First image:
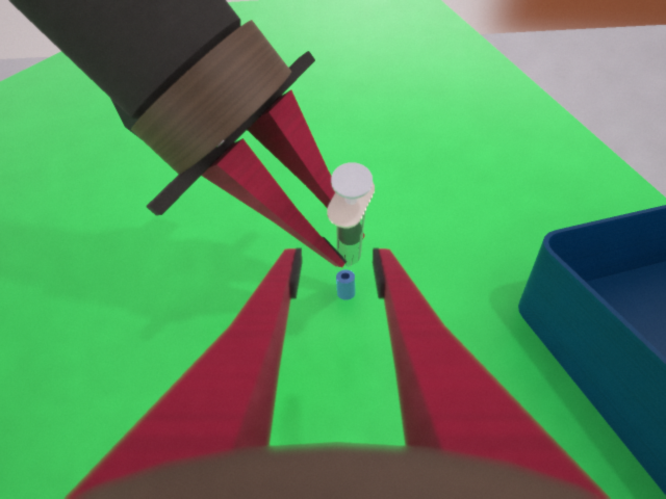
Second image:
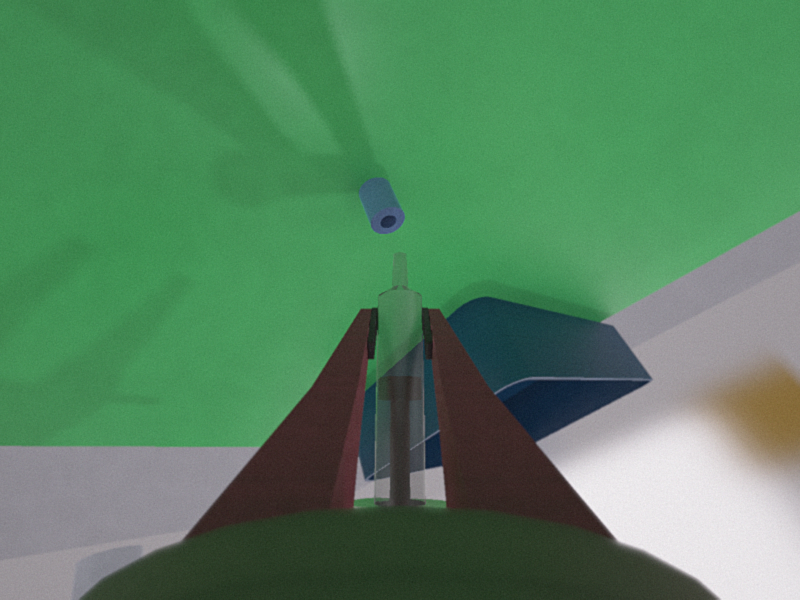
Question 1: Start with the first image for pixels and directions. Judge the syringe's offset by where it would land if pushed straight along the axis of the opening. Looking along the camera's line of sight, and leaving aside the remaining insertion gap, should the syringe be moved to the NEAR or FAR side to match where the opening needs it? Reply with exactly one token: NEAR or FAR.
FAR

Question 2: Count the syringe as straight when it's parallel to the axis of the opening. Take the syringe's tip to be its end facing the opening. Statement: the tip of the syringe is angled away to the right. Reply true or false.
false

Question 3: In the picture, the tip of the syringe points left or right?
left

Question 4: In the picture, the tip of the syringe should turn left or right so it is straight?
right

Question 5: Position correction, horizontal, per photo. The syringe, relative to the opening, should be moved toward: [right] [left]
Left

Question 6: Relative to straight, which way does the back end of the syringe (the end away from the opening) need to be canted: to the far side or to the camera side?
Far side

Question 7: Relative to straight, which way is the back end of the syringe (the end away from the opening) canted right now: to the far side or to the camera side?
Camera side
